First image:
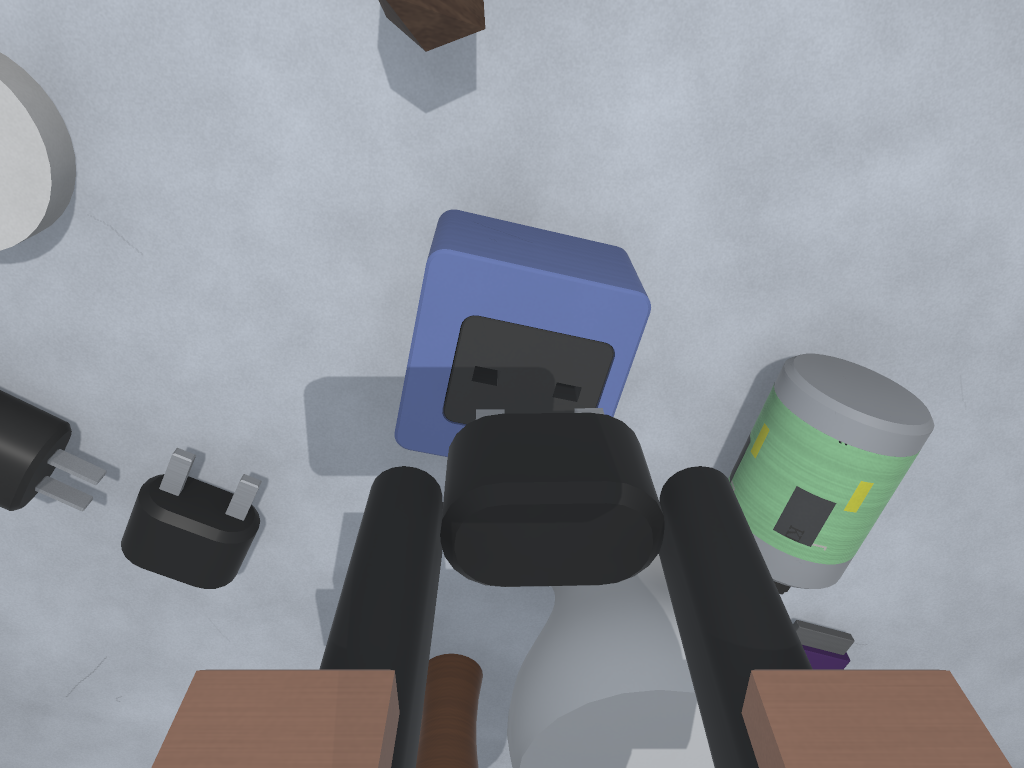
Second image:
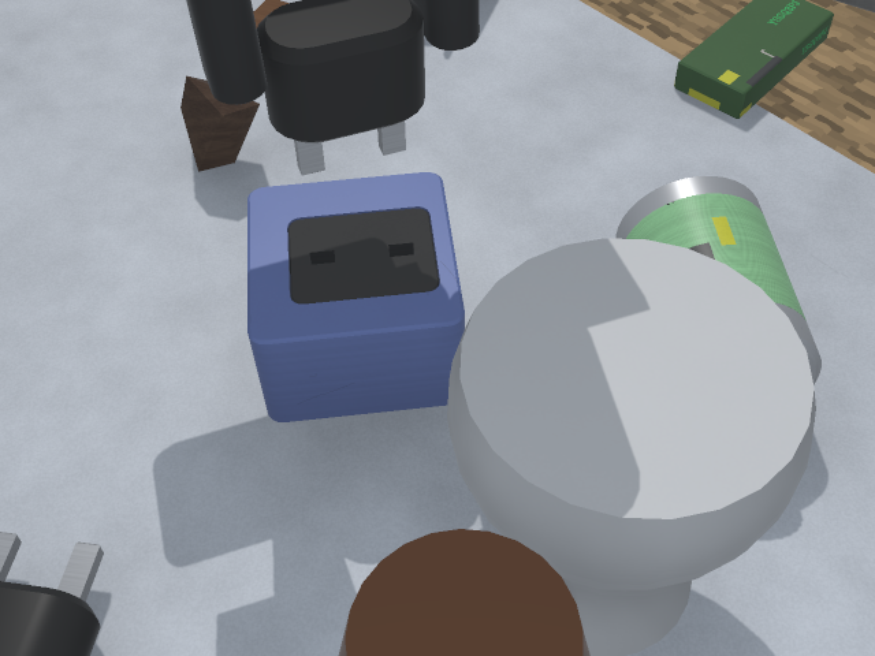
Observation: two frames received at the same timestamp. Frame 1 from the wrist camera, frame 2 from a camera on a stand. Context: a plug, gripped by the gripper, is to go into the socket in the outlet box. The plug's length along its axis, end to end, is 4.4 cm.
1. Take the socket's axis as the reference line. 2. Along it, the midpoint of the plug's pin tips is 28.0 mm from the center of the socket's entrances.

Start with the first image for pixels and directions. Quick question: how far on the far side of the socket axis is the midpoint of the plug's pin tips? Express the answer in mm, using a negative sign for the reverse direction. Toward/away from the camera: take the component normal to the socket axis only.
-7.1
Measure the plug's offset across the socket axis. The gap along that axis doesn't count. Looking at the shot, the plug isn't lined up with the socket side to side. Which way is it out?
Right
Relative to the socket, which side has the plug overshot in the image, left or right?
Right
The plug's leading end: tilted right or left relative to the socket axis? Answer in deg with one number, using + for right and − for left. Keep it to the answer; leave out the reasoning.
-1
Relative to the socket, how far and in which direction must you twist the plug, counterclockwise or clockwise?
Twist it 13° clockwise.
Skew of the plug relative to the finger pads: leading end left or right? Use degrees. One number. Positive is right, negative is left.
-1
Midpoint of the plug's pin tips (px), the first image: x=539, y=415
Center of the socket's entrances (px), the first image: x=526, y=384
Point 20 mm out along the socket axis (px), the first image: x=529, y=424
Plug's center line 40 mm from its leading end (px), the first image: x=552, y=532
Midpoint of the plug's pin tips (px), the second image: x=352, y=159
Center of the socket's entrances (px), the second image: x=362, y=253
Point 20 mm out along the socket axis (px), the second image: x=356, y=201
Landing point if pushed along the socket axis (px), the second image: x=360, y=234
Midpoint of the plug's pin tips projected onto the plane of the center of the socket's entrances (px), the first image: x=534, y=359
